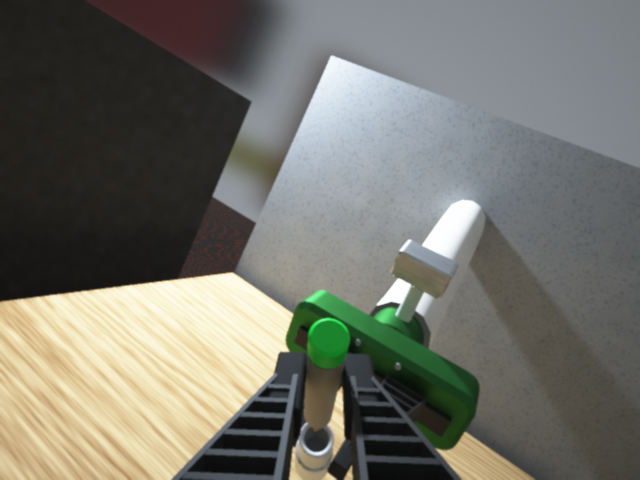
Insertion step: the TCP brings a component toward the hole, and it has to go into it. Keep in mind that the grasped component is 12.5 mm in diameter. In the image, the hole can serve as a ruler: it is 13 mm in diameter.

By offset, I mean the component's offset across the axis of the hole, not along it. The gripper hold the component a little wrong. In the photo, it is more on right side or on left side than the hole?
Left side
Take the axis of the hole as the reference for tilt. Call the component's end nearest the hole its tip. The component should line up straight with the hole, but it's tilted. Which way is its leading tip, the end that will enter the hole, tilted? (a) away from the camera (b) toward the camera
a
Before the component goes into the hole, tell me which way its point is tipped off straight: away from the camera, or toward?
Away
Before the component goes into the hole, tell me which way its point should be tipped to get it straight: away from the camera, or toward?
Toward
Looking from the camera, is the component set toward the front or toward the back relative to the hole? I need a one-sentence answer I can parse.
It is set toward the back.
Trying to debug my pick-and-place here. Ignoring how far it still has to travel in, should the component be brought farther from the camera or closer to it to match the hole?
Closer
